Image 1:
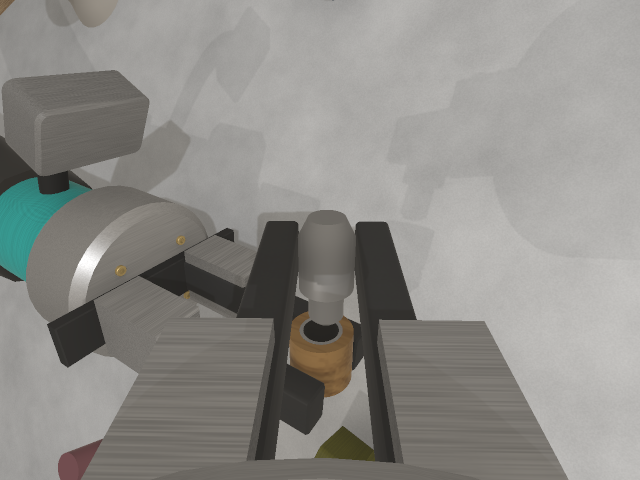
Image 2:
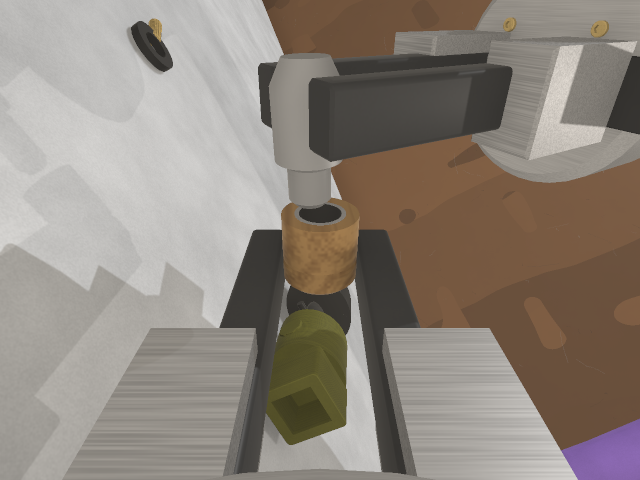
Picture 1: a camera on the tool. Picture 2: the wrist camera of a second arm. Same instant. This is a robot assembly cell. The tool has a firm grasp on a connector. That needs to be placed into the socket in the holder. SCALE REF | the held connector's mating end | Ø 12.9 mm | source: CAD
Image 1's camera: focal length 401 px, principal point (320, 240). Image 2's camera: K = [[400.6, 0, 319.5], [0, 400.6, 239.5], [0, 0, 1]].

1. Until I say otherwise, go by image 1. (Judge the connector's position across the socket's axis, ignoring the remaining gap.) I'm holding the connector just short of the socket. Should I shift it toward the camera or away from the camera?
I should shift it toward the camera.
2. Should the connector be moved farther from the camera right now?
No
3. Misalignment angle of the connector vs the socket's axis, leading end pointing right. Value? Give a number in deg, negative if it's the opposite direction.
0
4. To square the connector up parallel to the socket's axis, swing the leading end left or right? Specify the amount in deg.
0 degrees
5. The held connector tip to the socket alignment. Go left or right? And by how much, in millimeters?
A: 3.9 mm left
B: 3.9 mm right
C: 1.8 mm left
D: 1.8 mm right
C
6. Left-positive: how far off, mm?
-1.8 mm
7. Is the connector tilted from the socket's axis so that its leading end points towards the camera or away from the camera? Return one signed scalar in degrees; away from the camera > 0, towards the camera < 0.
-1
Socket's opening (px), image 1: (321, 329)
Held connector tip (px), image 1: (325, 317)
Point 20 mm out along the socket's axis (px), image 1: (321, 285)
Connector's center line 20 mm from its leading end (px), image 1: (326, 272)
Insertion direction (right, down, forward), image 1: [0.00, 0.88, 0.47]
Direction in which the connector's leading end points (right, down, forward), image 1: [0.00, 0.90, 0.44]
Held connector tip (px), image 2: (310, 202)
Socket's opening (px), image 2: (320, 213)
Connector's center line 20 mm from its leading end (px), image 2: (308, 137)
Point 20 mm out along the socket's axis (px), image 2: (320, 150)
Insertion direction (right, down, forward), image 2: [-0.01, 0.86, 0.51]
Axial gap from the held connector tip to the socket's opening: 3.5 mm
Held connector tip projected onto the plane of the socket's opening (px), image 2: (310, 212)
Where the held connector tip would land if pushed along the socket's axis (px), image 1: (325, 325)
